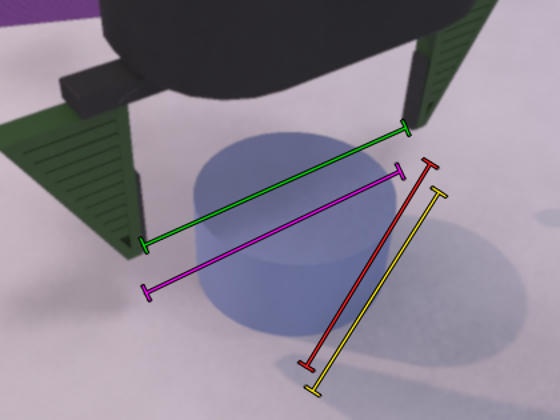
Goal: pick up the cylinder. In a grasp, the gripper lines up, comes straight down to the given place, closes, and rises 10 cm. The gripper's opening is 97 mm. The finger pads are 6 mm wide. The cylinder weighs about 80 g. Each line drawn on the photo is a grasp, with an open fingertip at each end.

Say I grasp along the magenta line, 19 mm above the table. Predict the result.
It's held firmly, and lifts cleanly.
